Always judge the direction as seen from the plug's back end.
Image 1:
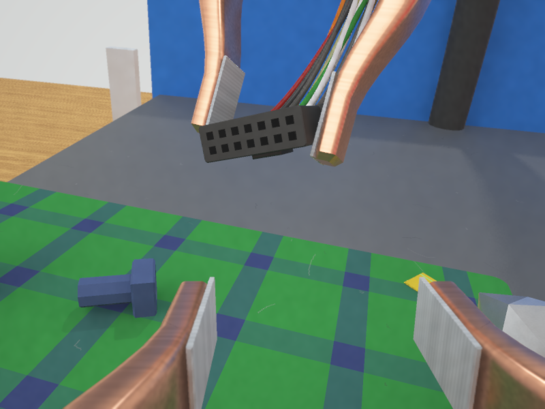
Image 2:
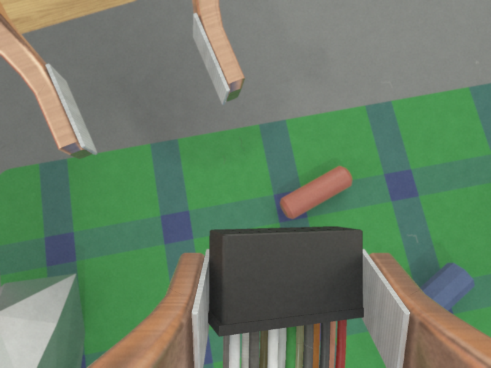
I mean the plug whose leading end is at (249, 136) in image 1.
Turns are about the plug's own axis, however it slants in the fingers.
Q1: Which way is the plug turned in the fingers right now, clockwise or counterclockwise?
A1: clockwise
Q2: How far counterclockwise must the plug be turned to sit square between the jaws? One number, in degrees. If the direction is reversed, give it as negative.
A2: 20
